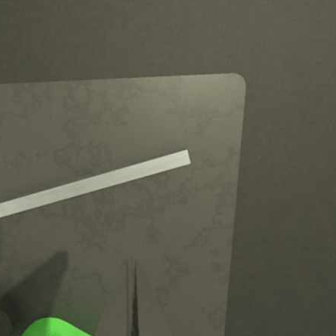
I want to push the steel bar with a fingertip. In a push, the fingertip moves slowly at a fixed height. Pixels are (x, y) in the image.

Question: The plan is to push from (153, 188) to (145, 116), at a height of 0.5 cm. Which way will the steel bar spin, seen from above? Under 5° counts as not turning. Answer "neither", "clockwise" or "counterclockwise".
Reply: counterclockwise
